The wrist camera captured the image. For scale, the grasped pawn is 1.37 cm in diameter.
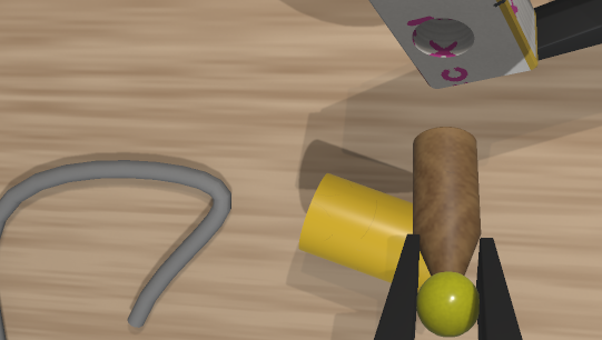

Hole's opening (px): (443, 38)
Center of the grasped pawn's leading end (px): (444, 142)
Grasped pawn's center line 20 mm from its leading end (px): (446, 227)
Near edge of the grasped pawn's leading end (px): (445, 126)
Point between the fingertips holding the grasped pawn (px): (448, 258)

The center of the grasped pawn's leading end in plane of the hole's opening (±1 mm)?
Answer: No
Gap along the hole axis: 26.9 mm
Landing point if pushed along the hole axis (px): (448, 43)

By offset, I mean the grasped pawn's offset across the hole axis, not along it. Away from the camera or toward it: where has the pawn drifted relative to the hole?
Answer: Away from it

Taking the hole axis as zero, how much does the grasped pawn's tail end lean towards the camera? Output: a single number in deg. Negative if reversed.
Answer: 0

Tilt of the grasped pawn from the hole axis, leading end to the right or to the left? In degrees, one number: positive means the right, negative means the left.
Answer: -3
